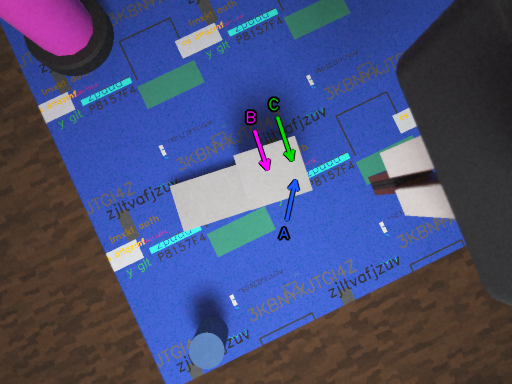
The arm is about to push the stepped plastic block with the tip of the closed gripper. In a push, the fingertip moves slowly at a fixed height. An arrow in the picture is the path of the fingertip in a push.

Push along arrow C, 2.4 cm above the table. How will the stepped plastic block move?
It slides, and turns clockwise by about 20° (seen from above).

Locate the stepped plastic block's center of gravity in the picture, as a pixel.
(260, 180)
